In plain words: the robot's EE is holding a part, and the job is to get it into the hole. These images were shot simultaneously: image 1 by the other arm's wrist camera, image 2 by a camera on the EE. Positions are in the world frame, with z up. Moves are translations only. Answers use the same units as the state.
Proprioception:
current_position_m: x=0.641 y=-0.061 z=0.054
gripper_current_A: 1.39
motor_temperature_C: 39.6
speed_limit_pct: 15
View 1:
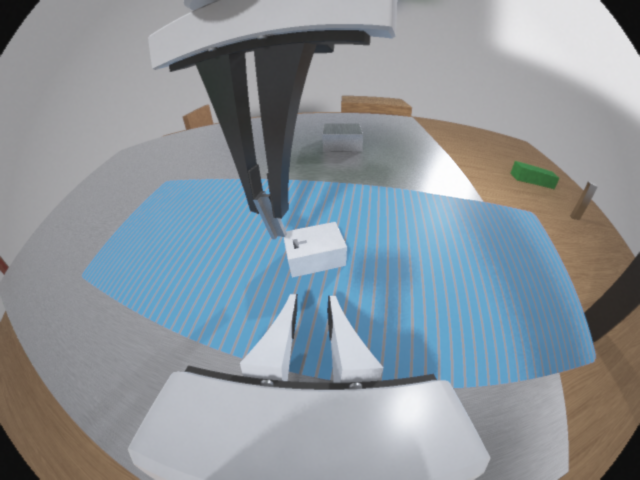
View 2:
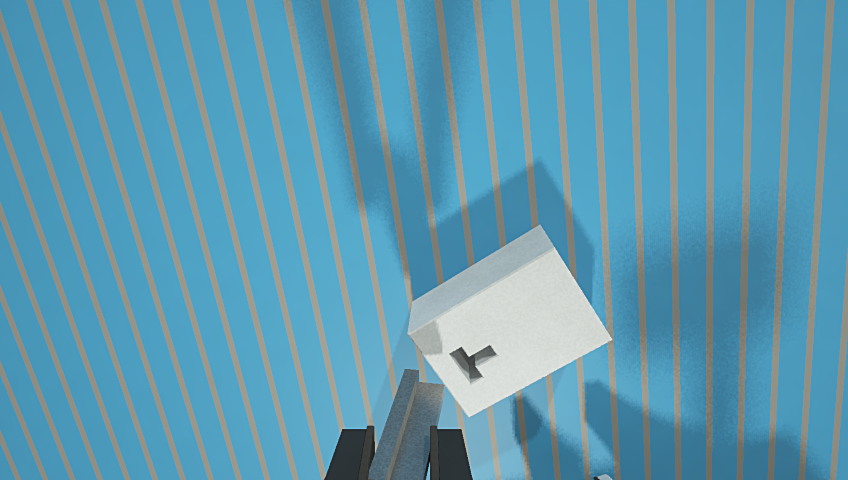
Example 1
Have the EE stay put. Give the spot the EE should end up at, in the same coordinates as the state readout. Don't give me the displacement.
x=0.641 y=-0.061 z=0.054
